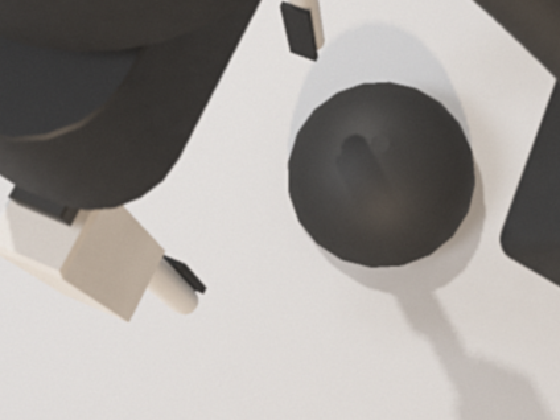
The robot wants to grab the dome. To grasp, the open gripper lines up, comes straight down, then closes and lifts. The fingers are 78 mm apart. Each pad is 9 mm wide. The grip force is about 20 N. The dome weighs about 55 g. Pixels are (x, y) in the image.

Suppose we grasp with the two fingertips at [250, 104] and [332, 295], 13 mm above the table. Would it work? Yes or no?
No
